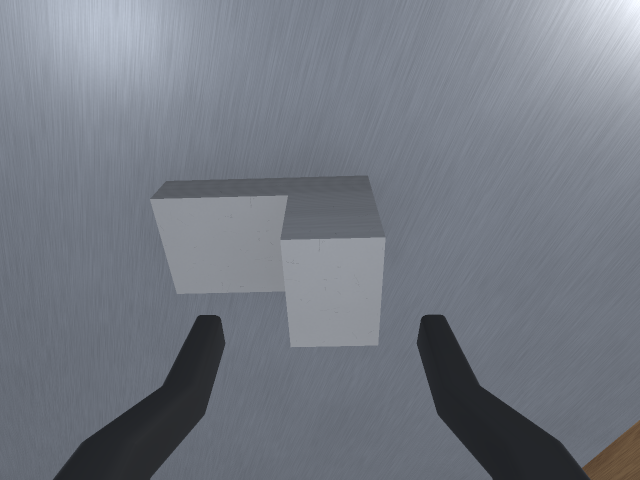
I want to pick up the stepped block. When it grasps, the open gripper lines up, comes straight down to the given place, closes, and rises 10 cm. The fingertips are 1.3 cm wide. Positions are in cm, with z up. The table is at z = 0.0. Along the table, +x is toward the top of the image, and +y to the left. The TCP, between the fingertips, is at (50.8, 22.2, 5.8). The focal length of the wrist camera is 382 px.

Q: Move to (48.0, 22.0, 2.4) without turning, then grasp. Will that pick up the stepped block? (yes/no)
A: no

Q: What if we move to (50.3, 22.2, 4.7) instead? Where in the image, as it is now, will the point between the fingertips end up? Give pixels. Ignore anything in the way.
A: (320, 319)

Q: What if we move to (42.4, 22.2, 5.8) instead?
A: (320, 477)

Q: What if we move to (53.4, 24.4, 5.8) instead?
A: (241, 262)

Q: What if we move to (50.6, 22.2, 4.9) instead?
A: (320, 315)
